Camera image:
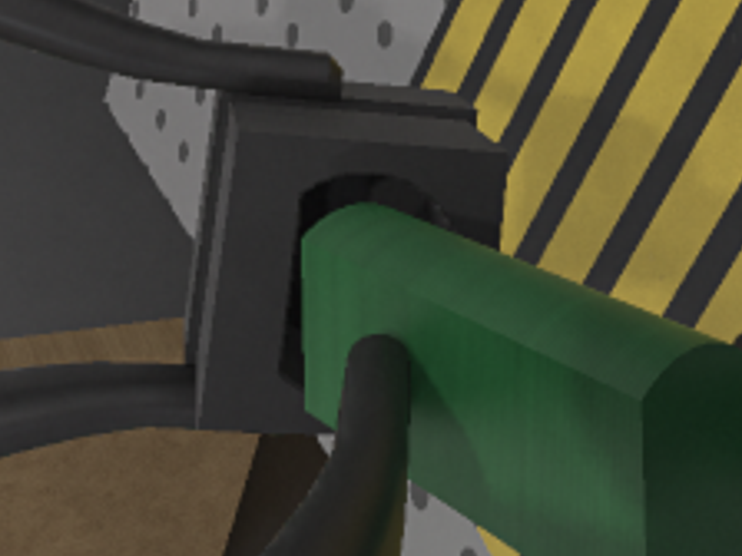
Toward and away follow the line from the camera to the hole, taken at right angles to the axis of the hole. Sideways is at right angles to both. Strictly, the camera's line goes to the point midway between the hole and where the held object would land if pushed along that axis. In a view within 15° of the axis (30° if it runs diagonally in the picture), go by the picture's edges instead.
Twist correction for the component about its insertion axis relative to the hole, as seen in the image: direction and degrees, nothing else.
clockwise 10°
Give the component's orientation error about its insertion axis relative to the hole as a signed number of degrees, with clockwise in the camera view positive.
-10°
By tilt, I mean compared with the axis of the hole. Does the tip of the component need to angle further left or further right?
Further right
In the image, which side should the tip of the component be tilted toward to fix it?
Right
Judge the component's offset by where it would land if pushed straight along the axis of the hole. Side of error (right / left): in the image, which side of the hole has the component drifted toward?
Left
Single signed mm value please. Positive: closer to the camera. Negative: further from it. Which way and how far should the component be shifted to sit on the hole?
-0.9
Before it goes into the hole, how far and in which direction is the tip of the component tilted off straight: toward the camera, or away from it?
16° toward the camera
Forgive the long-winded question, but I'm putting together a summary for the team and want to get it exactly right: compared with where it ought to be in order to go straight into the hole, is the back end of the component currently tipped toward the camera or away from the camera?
Away
